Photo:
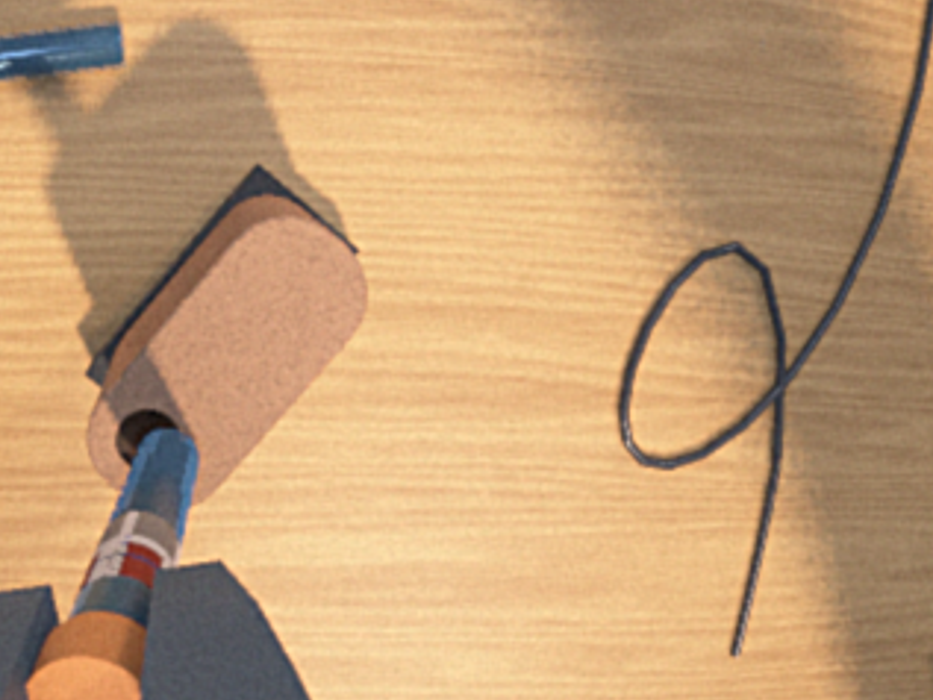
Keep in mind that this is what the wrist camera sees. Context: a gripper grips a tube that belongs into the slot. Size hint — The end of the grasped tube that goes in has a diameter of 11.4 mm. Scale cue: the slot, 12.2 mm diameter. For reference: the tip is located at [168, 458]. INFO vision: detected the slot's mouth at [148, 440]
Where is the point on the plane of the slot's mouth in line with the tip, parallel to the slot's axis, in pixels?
[169, 455]

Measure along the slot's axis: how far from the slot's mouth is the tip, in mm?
1.8 mm

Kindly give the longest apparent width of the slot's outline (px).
67

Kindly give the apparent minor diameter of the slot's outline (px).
63

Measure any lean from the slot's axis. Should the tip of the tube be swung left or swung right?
It should be swung left.

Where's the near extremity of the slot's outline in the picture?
[152, 408]

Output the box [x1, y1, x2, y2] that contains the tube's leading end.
[140, 430, 197, 485]

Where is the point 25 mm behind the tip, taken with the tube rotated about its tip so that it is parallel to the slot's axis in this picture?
[163, 506]

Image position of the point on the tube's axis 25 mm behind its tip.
[154, 504]

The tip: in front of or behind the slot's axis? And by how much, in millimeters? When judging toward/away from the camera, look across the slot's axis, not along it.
2.1 mm behind

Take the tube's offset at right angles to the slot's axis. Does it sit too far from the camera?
Yes.

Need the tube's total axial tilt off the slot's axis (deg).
3.5
